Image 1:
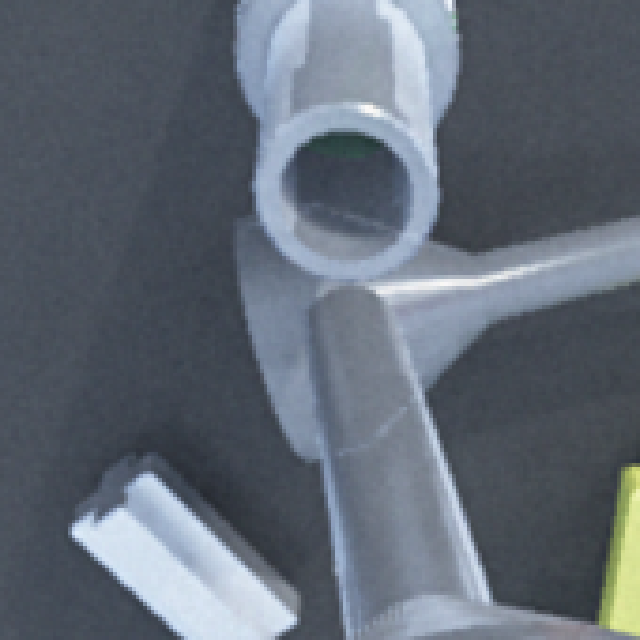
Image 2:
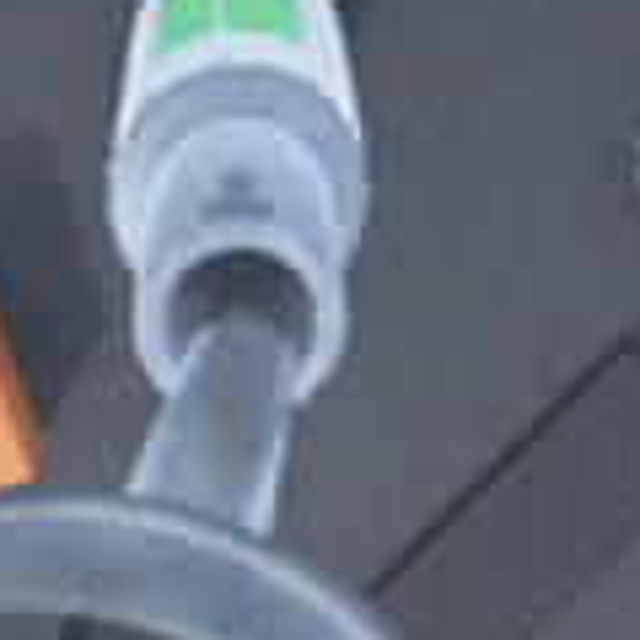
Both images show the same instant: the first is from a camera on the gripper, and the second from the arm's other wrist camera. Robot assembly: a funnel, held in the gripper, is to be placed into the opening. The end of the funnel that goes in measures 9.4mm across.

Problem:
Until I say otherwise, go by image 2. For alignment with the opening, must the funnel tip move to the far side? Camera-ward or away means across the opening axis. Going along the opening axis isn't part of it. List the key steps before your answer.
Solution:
Image 2: leading end at (241,371), opening at (239,323)
Image 1: leading end at (350,329), opening at (346,197)
Let g be the gap along the axis, d the offset away from image 2's camera, and s the offset to the right in image 2
s ≈ 0.1 mm
In image 2 it looks 3.2 mm out along the axis: 0.31 g + 0.95 d = 3.2
In image 1 it looks 9.9 mm out along the axis: 0.38 g - 0.92 d + 0.13 s = 9.9
Solving: g = 19.1 mm, d = -2.9 mm
=> Yes
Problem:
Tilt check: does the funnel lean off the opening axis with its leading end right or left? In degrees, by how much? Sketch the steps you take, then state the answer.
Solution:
Leading end at (241,371)
30 mm back along its center line: (185,546)
If it were straight, that would be at (243,549)
The difference has a component of 58.1 px left
At about 17.99 px/mm, that's 58.1 / 17.99 = 3.2 mm
Its back end leans asin(3.2 / 30) = 6° that way, so its leading end points right
=> Right, 6 degrees
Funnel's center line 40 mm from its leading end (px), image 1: (419,620)
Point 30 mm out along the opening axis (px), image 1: (346,360)
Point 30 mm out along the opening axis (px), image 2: (241,470)
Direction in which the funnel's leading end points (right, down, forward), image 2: [0.20, -0.41, 0.89]
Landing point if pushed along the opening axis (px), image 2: (240,286)
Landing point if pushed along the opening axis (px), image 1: (350,229)
